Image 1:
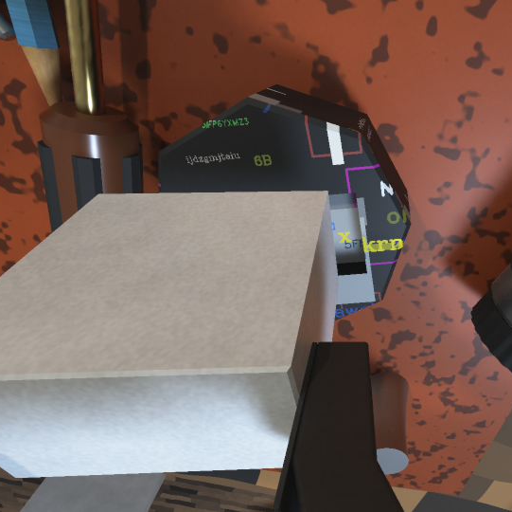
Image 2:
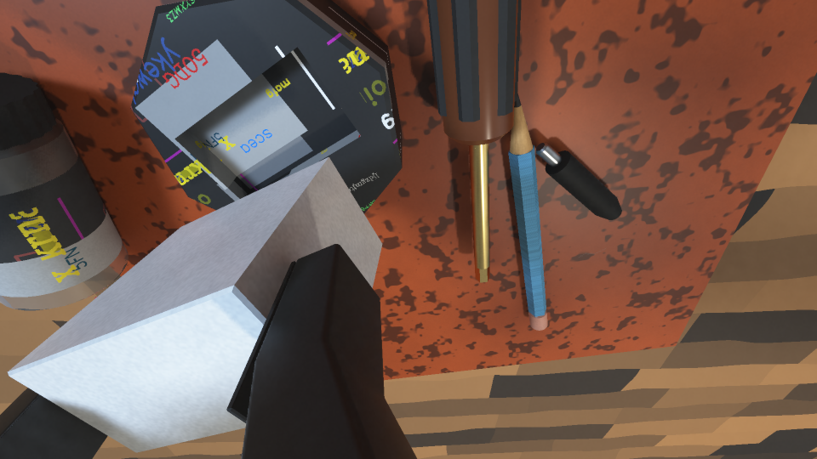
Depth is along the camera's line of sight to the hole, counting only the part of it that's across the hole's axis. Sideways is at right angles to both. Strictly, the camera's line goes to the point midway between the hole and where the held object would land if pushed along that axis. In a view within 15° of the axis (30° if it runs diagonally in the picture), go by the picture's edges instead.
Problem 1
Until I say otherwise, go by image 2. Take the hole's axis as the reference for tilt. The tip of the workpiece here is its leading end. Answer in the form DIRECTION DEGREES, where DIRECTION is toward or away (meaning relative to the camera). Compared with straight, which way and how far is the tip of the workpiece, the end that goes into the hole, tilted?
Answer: away 3

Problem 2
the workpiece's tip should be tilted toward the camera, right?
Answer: yes

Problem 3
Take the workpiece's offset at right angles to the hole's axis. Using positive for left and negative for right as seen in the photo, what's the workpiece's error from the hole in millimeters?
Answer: -15 mm

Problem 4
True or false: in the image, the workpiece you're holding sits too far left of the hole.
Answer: False

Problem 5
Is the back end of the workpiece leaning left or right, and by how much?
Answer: Left, 7°

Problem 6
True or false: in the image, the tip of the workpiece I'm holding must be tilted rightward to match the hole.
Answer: False

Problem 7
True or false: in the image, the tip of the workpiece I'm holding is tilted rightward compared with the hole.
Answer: True

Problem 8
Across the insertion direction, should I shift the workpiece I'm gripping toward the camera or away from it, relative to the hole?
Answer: I should shift it toward the camera.

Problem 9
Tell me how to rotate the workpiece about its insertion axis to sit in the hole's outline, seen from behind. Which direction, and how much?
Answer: Counterclockwise, 5 degrees
